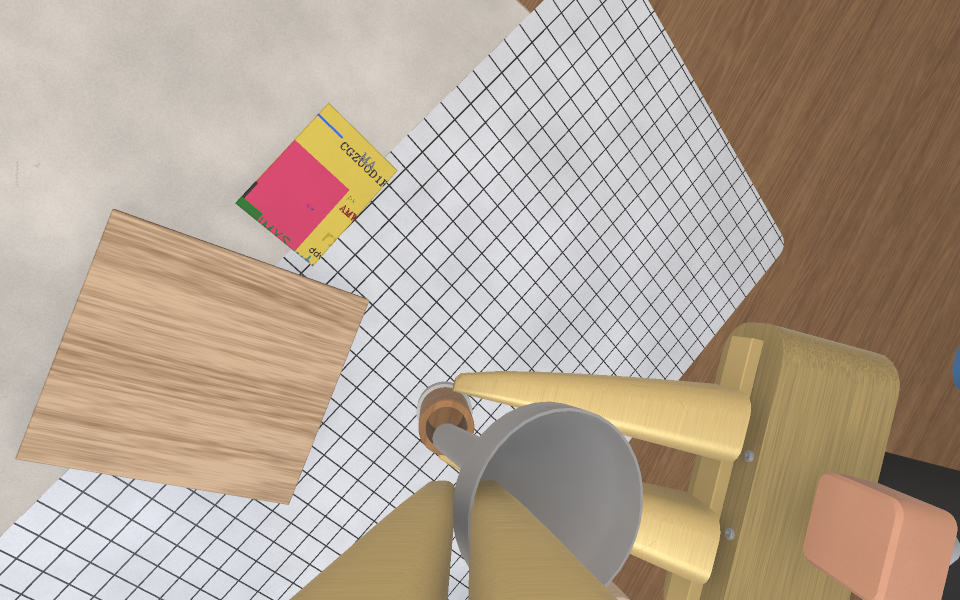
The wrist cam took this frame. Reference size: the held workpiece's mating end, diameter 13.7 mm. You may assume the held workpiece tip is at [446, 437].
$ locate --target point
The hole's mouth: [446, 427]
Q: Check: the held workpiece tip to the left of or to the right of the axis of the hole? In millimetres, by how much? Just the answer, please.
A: 0.3 mm left
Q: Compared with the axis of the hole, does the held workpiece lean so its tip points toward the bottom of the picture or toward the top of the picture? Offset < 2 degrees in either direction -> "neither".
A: neither
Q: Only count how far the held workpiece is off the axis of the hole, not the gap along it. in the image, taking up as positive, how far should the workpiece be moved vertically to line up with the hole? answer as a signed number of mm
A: +3.3 mm
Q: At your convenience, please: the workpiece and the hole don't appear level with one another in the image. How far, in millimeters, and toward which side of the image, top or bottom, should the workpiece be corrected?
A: Toward the top, 3.3 mm
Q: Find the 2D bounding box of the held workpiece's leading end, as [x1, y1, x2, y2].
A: [432, 423, 459, 451]
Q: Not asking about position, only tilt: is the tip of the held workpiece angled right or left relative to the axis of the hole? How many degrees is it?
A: 19 degrees left
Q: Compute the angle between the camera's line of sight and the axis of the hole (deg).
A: 13
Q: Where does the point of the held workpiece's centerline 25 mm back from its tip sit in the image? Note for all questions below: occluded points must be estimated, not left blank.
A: [470, 453]
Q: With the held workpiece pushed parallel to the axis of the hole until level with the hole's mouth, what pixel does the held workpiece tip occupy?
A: [445, 436]
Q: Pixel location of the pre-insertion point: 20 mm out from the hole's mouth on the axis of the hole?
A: [448, 440]
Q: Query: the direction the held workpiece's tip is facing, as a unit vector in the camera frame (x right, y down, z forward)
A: [-0.40, 0.01, 0.92]
